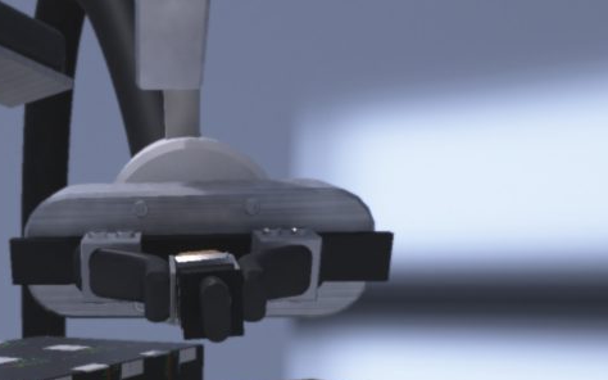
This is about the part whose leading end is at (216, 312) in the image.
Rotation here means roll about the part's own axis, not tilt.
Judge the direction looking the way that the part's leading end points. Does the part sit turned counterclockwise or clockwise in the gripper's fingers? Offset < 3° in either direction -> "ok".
clockwise

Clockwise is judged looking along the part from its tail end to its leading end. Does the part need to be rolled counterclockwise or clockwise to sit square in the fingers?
counterclockwise

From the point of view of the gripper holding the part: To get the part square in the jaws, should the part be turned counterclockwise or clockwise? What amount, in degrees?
counterclockwise, 4°
